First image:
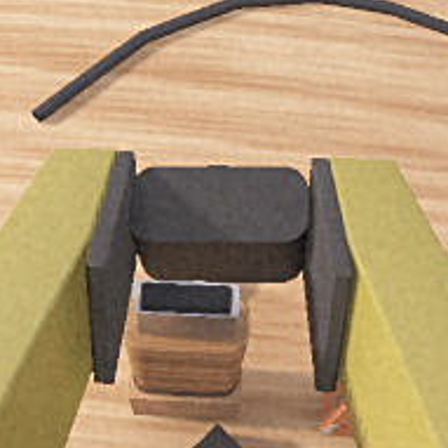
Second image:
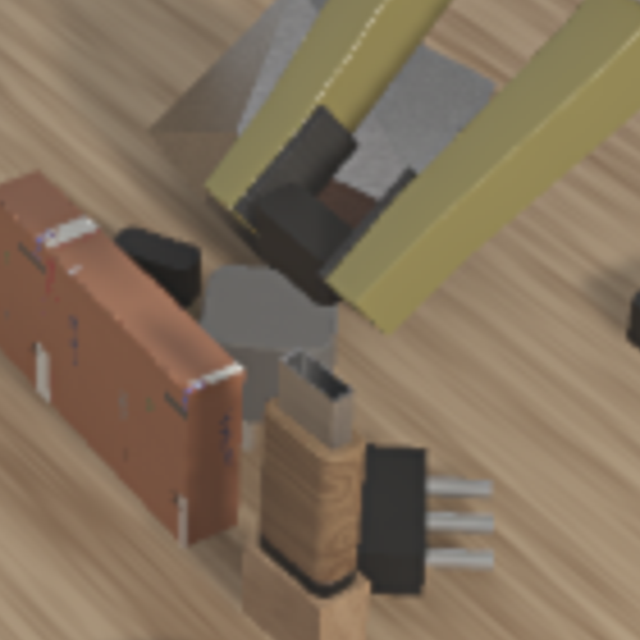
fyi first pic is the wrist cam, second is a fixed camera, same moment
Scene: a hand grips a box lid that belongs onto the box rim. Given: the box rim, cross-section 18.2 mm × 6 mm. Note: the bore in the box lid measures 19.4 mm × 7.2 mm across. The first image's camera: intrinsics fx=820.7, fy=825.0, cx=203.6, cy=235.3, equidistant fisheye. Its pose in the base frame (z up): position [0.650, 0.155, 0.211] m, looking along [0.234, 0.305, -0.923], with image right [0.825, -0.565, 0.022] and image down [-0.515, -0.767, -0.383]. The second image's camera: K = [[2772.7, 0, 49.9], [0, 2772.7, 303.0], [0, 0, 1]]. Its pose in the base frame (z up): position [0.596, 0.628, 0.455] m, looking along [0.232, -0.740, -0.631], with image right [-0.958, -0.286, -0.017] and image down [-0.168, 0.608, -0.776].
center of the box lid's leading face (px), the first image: [223, 247]
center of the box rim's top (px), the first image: [186, 298]
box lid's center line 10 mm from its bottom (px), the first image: [219, 214]
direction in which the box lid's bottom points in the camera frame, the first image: [0.07, 0.45, 0.89]
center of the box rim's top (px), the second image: [317, 374]
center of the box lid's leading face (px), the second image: [307, 268]
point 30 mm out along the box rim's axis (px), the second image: [323, 262]
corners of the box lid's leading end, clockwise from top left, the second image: [249, 248], [291, 224], [365, 288], [323, 312]
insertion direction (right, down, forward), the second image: [0.02, 0.78, 0.63]
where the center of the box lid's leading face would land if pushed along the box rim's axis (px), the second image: [302, 361]
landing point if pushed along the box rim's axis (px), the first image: [216, 301]
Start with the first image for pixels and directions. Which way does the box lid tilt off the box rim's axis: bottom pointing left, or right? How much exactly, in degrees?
right, 6°
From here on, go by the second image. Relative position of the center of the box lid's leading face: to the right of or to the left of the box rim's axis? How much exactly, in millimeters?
left, 3.3 mm
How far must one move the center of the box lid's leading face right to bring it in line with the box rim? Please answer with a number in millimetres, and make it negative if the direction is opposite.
3.3
